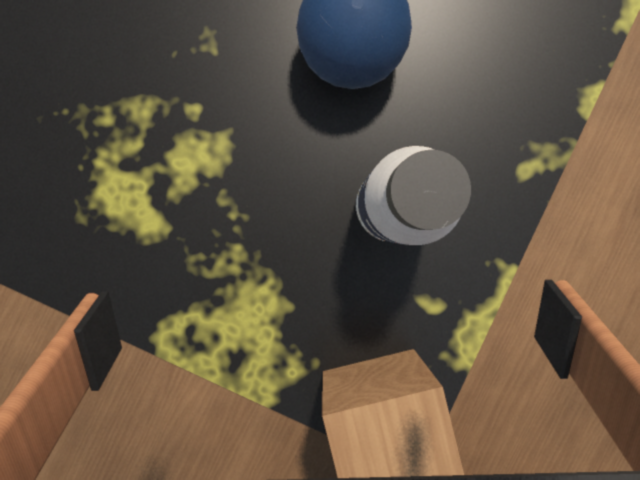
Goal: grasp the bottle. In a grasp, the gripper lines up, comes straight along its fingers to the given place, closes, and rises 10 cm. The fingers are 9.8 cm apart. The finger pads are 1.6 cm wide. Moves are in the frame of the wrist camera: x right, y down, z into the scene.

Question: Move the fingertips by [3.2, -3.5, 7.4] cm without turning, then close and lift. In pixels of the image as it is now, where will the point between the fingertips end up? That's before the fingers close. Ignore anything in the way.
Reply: [409, 193]

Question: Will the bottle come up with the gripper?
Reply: Yes.

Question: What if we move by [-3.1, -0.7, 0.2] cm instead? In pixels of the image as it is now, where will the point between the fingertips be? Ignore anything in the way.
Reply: [196, 284]

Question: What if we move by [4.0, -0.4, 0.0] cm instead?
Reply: [499, 297]

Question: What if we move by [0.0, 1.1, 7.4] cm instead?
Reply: [324, 313]

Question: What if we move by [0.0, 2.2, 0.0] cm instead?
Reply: [326, 410]
